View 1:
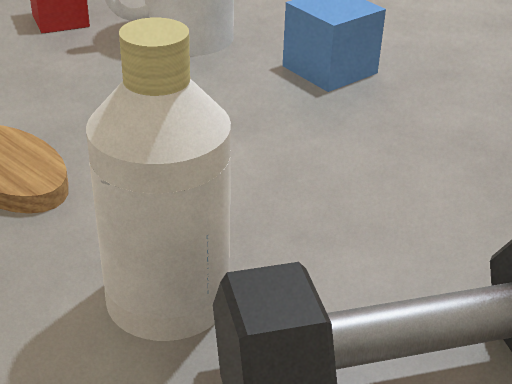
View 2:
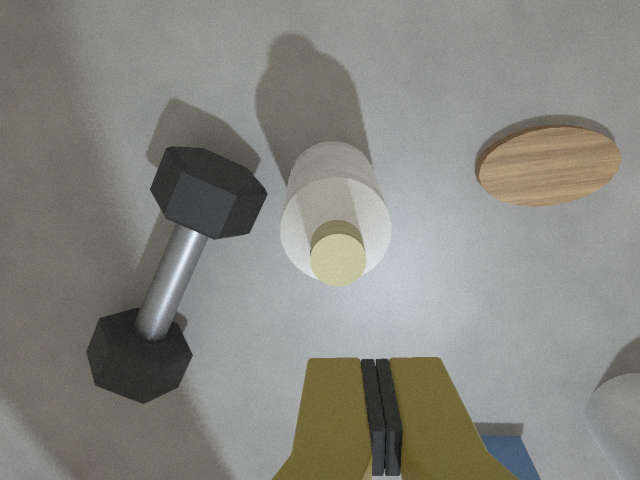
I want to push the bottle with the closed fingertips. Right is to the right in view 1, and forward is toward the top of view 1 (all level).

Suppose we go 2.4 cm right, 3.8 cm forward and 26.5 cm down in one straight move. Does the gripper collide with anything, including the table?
Yes.
